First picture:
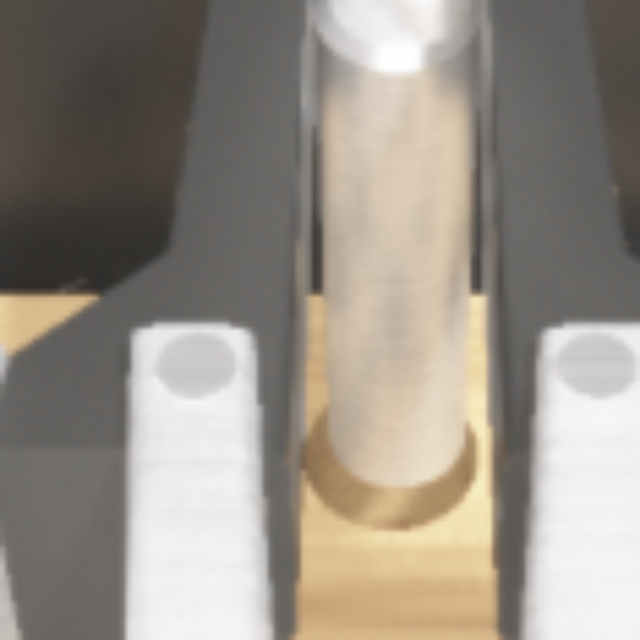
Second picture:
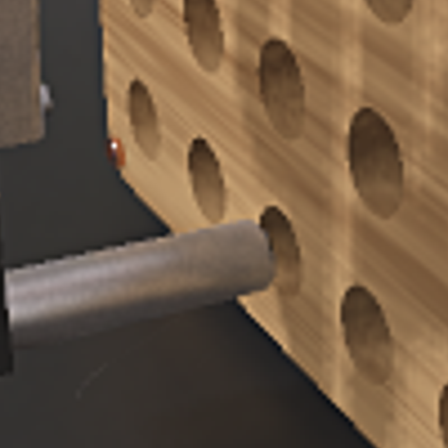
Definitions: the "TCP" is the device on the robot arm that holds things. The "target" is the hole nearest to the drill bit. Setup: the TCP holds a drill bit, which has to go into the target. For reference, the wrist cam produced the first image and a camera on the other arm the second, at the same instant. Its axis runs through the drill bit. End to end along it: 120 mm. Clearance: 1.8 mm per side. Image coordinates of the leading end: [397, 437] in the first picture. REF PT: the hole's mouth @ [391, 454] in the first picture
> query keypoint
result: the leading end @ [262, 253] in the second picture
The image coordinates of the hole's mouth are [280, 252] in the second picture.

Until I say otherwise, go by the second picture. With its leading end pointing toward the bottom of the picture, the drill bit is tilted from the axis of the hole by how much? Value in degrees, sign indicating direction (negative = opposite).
0
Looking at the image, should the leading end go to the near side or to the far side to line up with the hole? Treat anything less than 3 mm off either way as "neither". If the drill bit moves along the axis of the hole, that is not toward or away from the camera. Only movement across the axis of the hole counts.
neither
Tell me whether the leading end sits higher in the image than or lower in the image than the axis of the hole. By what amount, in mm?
higher, 0.5 mm
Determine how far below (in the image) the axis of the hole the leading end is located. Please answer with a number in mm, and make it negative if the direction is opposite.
-0.5
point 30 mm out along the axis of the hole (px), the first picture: [390, 237]
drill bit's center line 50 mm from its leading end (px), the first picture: [396, 39]
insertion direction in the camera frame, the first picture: [0.00, 0.74, 0.67]
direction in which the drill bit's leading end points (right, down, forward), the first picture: [0.00, 0.74, 0.67]
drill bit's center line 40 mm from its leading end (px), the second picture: [26, 308]
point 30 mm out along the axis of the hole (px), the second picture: [108, 292]
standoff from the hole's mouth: 3.0 mm
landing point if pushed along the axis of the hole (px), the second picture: [278, 249]
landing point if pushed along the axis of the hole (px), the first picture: [397, 456]
